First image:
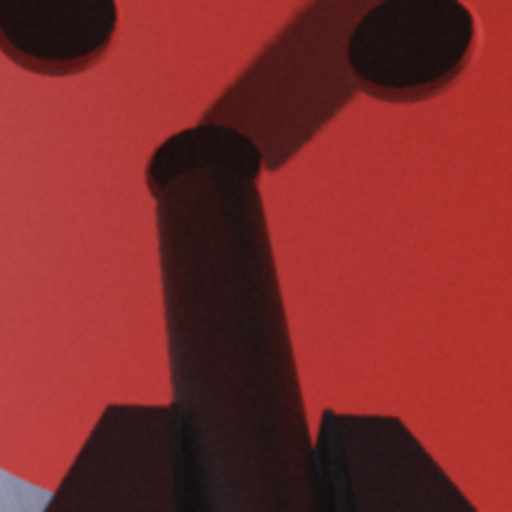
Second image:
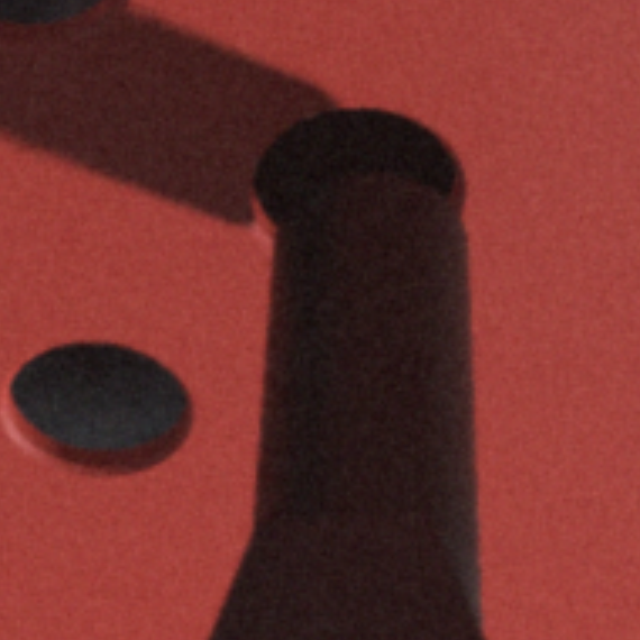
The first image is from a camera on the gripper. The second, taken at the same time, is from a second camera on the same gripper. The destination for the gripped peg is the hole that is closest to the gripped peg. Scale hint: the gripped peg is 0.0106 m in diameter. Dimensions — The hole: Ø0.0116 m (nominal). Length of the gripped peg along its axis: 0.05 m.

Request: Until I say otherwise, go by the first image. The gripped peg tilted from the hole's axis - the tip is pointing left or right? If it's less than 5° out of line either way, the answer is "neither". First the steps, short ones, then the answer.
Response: Tip at (208, 209)
30 mm back along its center line: (243, 443)
If it were straight, that would be at (228, 453)
The difference has a component of 15.0 px right
At about 12.77 px/mm, that's 15.0 / 12.77 = 1.2 mm
Its rear end leans asin(1.2 / 30) = 2° that way, so its tip points left
Answer: neither
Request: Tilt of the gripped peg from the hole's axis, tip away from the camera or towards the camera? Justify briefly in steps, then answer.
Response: Tip at (208, 209)
30 mm back along its center line: (243, 443)
If it were straight, that would be at (228, 453)
The difference has a component of 8.9 px towards the camera
At about 7.9 px/mm, that's 8.9 / 7.9 = 1.1 mm
Its rear end leans asin(1.1 / 30) = 2° that way, so its tip points away from the camera
Answer: Away
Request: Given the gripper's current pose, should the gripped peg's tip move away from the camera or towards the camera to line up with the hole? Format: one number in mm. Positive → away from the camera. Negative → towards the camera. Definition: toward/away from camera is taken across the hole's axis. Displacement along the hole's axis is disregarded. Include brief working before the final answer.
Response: The first image: tip at (208, 209), hole at (206, 173)
The second image: tip at (370, 252), hole at (354, 197)
Let g be the gap along the axis, d the offset away from the first image's camera, and s the offset to the right in the first image
s ≈ -0.1 mm
In the first image it looks 3.6 mm out along the axis: 0.63 g + 0.78 d = 3.6
In the second image it looks 0.7 mm across the axis (right is positive): 0.98 d - 0.19 s = 0.7
Solving: g = 4.9 mm, d = 0.7 mm
Answer: -0.7
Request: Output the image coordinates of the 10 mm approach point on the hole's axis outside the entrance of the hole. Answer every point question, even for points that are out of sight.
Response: (211, 239)
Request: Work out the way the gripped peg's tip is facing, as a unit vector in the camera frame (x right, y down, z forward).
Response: [0.03, -0.63, 0.78]
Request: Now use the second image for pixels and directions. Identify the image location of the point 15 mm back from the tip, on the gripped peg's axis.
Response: (366, 451)
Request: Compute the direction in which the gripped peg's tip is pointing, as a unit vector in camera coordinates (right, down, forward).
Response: [0.07, -0.76, 0.64]
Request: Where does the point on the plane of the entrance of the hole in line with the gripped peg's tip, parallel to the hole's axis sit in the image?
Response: (367, 195)
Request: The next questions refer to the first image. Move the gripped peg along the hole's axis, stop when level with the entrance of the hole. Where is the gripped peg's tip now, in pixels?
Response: (206, 179)
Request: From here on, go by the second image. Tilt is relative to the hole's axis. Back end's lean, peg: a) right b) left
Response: b
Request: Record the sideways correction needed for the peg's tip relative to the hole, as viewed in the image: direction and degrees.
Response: Left, 3°
